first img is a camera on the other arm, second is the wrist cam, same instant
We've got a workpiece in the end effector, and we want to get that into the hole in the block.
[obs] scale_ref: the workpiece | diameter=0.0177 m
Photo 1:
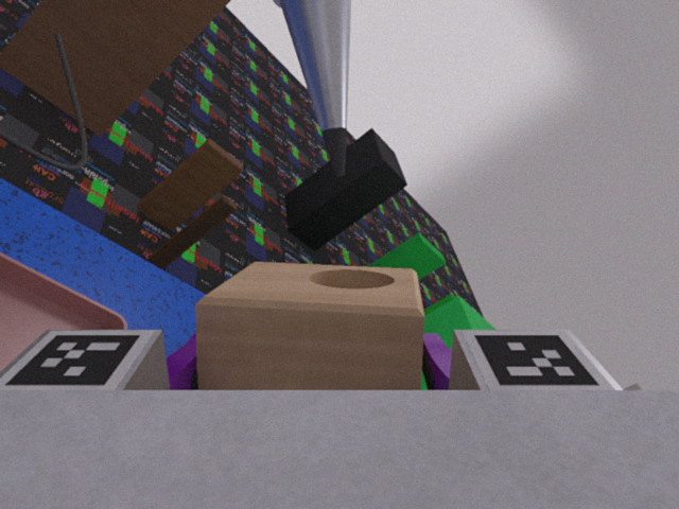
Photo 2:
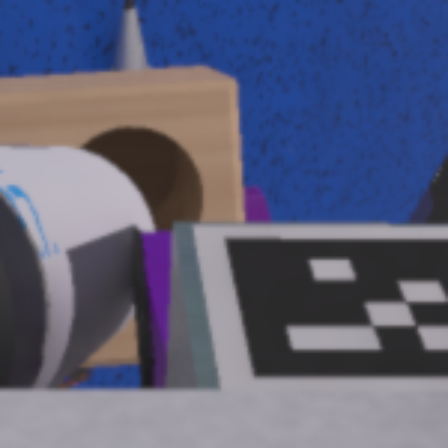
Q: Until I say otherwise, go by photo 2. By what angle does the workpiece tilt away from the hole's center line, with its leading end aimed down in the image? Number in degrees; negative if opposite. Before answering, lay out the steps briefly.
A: Leading end at (115, 227)
50 mm back along its center line: (23, 260)
If it were straight, that would be at (141, 329)
The difference has a component of 66.3 px up in the image
At about 13.03 px/mm, that's 66.3 / 13.03 = 5.1 mm
Its rear end leans asin(5.1 / 50) = 6° that way, so its leading end points down in the image
Final answer: 6
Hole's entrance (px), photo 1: (351, 278)
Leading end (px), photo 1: (340, 175)
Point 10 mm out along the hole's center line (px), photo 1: (352, 231)
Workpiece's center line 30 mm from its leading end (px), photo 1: (320, 29)
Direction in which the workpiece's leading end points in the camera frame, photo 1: [0.14, 0.99, 0.03]
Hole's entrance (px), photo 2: (131, 198)
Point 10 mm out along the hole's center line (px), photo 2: (135, 209)
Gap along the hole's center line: 21.4 mm
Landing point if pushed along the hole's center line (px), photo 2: (108, 201)
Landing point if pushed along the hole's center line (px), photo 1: (337, 277)
